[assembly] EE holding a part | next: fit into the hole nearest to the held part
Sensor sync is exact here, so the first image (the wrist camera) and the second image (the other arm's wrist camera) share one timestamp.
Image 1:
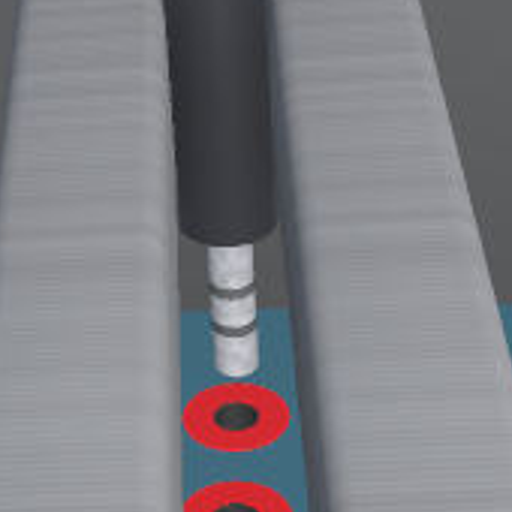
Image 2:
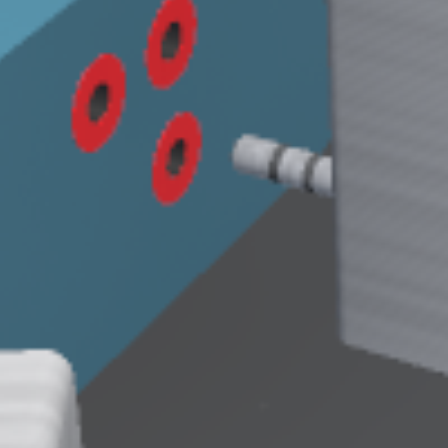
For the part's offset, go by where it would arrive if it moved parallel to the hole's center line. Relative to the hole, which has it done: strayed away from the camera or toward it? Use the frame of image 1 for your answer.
toward
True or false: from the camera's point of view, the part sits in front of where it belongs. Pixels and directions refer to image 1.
True
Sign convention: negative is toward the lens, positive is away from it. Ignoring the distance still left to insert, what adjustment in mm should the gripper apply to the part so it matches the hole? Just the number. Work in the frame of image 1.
3
